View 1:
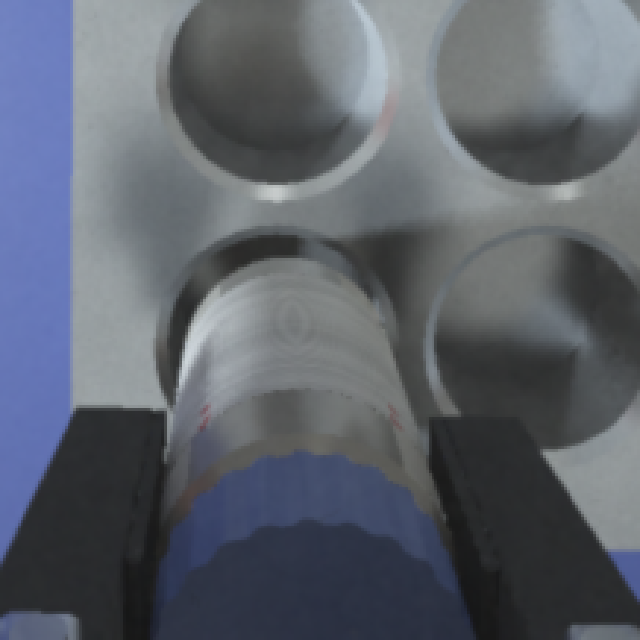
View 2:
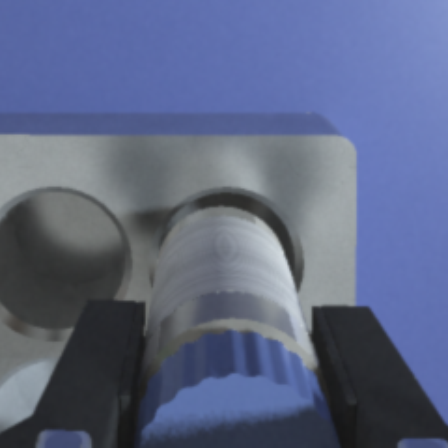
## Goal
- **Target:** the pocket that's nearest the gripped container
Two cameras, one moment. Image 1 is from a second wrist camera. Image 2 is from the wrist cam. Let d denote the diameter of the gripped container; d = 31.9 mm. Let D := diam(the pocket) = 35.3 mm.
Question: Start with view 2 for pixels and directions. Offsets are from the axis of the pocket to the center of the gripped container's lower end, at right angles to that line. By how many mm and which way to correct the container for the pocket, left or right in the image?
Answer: 1.4 mm right
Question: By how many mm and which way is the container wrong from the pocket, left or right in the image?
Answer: 1.4 mm left
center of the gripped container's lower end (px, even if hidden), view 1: [286, 354]
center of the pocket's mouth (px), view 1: [276, 347]
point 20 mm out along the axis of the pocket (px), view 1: [280, 404]
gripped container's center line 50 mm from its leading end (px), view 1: [301, 542]
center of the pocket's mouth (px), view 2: [226, 264]
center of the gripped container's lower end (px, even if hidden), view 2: [221, 267]
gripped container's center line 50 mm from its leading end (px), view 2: [230, 388]
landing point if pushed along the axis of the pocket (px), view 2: [220, 264]
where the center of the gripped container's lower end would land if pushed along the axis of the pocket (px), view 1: [285, 348]
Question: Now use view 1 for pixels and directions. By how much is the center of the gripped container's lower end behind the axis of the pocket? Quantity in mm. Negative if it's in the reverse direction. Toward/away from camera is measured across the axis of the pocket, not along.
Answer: +0.2
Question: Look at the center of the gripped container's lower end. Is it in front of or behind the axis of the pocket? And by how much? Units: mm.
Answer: behind, 0.2 mm
